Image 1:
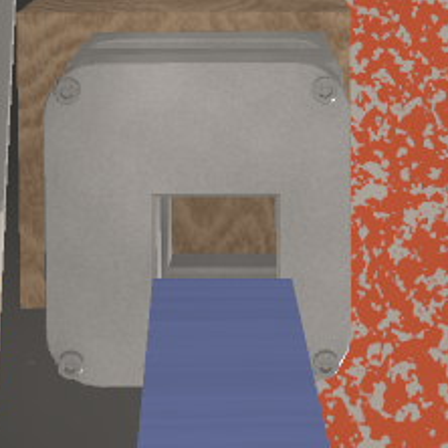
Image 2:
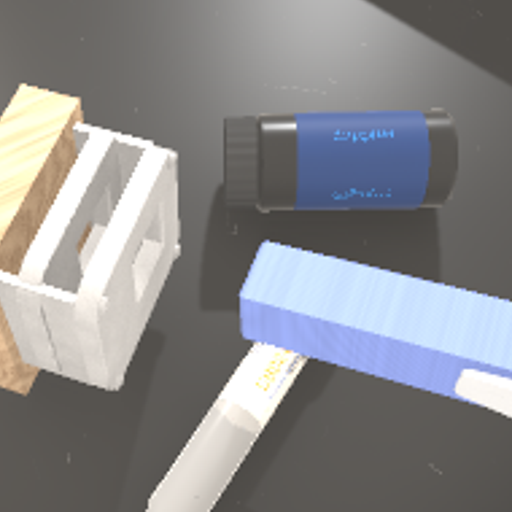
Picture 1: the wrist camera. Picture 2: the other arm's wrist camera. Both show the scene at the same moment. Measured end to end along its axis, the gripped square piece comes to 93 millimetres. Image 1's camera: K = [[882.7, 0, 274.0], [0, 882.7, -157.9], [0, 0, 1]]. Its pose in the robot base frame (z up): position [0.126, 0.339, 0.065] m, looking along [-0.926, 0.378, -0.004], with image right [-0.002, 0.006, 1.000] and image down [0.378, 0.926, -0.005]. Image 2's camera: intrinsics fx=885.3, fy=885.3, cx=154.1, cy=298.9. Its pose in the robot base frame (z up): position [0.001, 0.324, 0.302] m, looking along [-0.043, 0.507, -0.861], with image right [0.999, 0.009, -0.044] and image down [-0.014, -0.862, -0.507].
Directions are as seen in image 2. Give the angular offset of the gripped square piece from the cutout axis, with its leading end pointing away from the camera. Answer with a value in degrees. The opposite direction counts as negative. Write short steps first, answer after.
If it were straight, the gripped square piece would be seen about 83° from end-on
It's seen about 78° from end-on
Its rear end leans 83 - 78 = 5° closer to the camera, so its leading end points farther from the camera
=> 5
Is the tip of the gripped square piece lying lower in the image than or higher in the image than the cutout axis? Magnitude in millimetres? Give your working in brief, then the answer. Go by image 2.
Leading end at (251, 289), cutout at (149, 252)
Gap along the axis ≈ 37.2 mm
Pushed straight in, it lands at (144, 257)
Its miss has a component of 6.2 px down in the image
Scale that way ≈ 2.98 px/mm
Offset = 6.2 / 2.98 = 2.1 mm
=> lower, 2.1 mm
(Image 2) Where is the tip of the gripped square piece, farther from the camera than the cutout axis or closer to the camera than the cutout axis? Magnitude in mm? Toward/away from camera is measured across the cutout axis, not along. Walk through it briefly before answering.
Image 2: leading end at (251, 289), cutout at (149, 252)
Image 1: leading end at (219, 343), cutout at (216, 257)
Let g be the gap along the axis, d the offset away from image 2's camera, and s the offset downward in image 2
s ≈ 2.1 mm
In image 2 it looks 35.0 mm out along the axis: 0.97 g + 0.24 d = 35.0
In image 1 it looks 2.5 mm across the axis (right is positive): -0.78 d - 0.63 s = 2.5
Solving: g = 37.3 mm, d = -4.9 mm
=> closer, 4.9 mm
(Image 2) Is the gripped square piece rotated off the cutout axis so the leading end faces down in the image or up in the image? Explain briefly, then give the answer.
Leading end at (251, 289)
50 mm back along its center line: (405, 330)
If it were straight, that would be at (404, 334)
The difference has a component of 4.6 px up in the image
At about 3.24 px/mm, that's 4.6 / 3.24 = 1.4 mm
Its rear end leans asin(1.4 / 50) = 2° that way, so its leading end points down in the image
=> down
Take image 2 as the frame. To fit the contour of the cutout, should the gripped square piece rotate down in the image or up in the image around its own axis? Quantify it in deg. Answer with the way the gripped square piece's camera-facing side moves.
down, 3°
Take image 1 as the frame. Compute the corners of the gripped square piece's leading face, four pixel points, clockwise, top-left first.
(159, 281), (283, 281), (278, 404), (154, 406)
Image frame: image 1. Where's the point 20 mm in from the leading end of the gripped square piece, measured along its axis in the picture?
(223, 422)
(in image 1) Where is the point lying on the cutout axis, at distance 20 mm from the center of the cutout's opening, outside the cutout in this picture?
(208, 311)
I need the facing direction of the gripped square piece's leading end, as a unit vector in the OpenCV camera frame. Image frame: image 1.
[-0.09, -0.01, 1.00]
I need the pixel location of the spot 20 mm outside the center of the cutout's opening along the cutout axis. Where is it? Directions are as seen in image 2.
(205, 269)
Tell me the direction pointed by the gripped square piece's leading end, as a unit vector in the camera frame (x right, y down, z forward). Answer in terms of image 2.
[-0.92, -0.26, 0.31]
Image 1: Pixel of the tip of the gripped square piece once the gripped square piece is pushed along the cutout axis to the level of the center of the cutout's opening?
(230, 237)
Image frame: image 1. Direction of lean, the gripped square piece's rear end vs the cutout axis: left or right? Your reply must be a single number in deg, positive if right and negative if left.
5
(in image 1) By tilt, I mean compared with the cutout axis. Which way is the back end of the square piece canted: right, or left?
It's canted right.
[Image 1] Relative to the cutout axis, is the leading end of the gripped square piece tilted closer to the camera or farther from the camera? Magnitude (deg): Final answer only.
farther, 2°
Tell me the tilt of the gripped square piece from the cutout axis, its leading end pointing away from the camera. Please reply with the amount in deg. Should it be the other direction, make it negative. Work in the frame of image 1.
2
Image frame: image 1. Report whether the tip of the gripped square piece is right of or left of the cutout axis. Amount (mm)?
right, 2.6 mm
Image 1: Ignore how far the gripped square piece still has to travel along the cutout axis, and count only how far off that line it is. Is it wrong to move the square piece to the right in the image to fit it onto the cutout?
Yes
